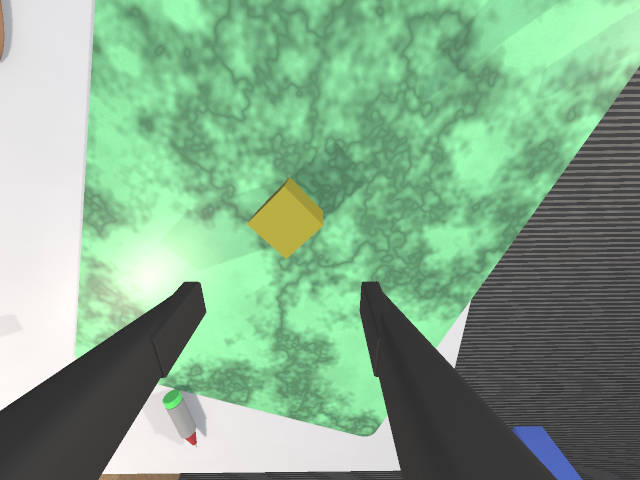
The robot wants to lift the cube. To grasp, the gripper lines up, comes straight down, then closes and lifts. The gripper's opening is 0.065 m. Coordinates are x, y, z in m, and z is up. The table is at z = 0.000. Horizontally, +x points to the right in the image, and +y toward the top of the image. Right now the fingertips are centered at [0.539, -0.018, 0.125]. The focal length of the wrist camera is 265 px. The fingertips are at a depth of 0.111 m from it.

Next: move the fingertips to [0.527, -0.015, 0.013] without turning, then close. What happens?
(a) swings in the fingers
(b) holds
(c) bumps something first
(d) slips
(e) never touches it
b

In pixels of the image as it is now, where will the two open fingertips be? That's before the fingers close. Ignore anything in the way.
[244, 213] and [325, 213]

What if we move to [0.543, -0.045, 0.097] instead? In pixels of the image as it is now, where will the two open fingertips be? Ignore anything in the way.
[240, 309] and [357, 309]

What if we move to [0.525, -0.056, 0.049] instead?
[235, 280] and [323, 280]
